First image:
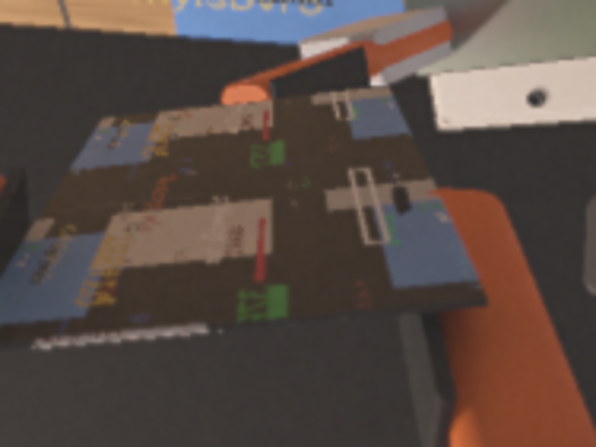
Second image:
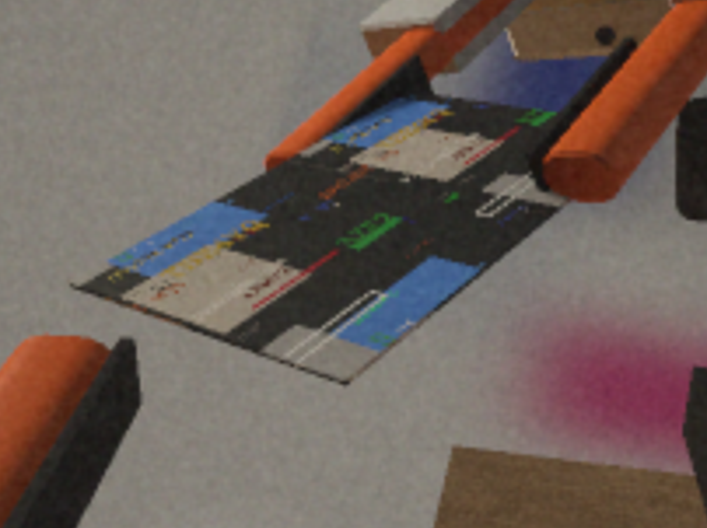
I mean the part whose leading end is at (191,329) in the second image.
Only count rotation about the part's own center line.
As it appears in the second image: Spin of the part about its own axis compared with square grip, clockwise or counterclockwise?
clockwise
